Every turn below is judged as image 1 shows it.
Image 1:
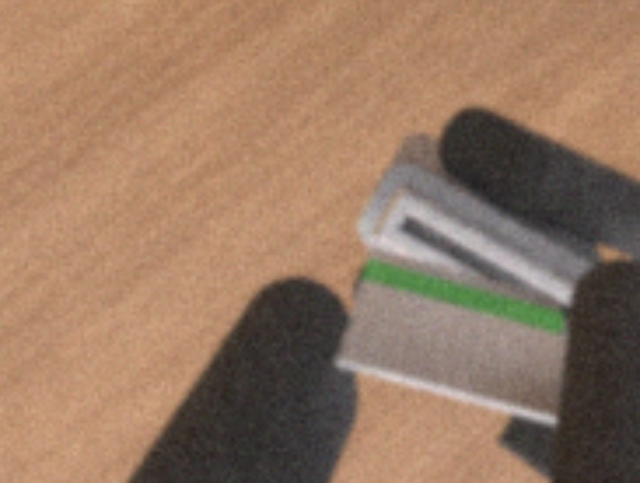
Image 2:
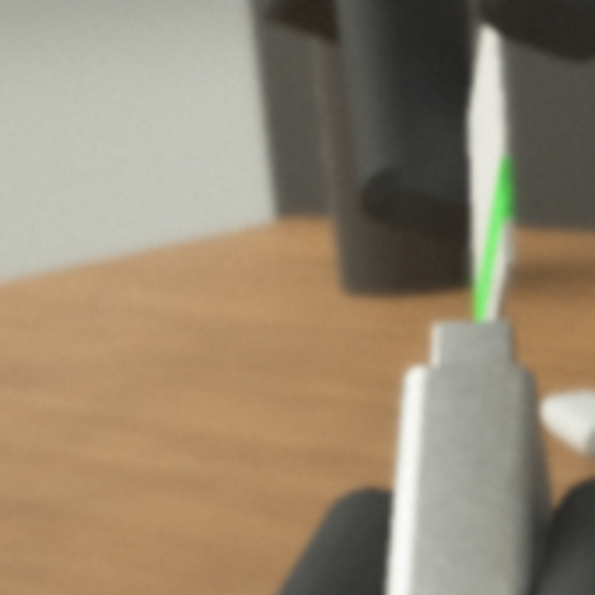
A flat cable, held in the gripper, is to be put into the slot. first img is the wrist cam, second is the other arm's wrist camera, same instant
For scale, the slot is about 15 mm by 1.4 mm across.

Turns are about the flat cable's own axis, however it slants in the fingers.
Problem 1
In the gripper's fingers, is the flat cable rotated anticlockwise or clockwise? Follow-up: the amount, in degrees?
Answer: Clockwise, 21 degrees
